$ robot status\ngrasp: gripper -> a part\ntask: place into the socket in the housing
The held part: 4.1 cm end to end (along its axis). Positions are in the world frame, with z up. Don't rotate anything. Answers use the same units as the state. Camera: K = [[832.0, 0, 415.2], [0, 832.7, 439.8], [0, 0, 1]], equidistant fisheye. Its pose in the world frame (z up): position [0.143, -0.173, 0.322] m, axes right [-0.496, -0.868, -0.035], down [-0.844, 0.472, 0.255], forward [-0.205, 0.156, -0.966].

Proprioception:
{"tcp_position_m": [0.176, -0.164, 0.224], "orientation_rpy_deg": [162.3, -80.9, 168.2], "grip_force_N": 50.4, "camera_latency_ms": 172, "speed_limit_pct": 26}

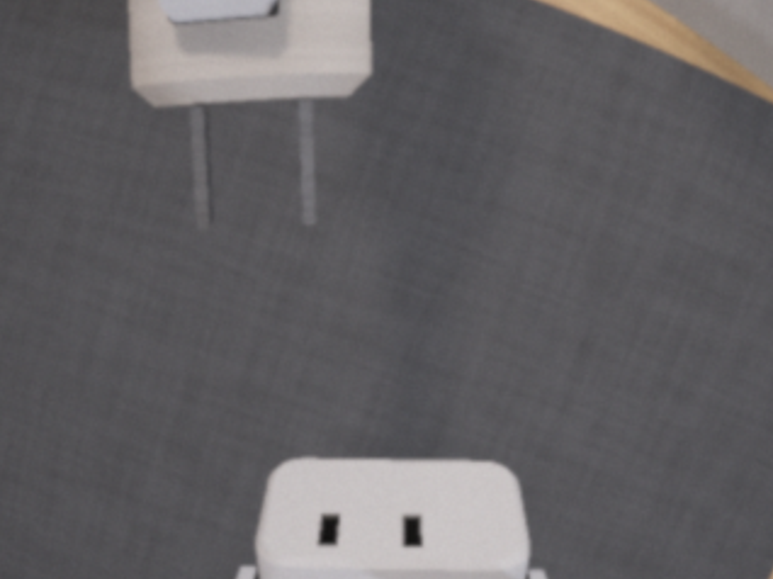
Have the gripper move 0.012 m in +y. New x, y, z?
[0.176, -0.152, 0.224]

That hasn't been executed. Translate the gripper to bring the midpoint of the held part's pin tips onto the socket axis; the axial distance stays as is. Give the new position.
[0.169, -0.176, 0.223]
